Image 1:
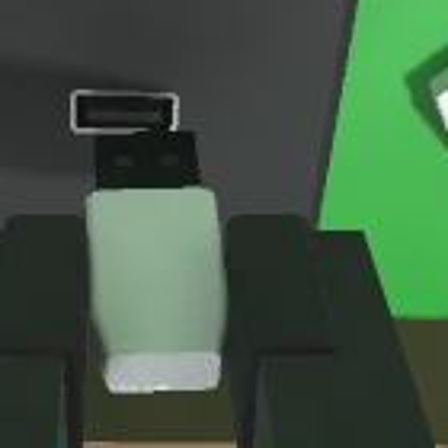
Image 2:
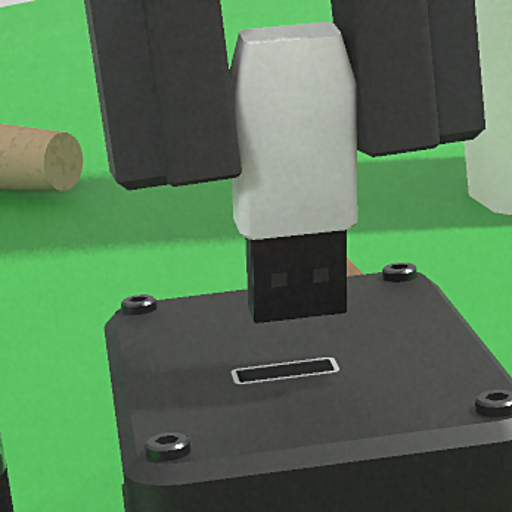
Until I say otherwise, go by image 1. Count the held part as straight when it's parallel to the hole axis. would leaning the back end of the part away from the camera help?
no

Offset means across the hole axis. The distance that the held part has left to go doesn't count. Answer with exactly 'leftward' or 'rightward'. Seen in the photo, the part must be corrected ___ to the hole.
leftward
